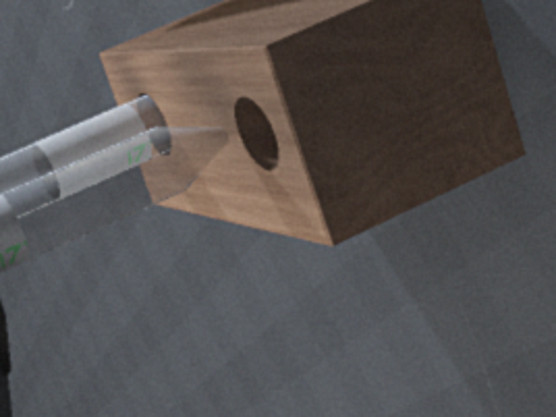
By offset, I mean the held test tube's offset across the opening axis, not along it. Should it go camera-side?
Yes.

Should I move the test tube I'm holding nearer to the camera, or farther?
I should move it nearer.

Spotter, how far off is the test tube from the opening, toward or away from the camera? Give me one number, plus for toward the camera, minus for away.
-6.2 mm

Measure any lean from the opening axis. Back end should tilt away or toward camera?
toward

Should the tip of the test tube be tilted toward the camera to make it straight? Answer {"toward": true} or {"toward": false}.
{"toward": false}

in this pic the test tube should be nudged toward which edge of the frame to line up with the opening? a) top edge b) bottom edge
b

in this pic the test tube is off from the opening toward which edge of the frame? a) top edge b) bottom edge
a
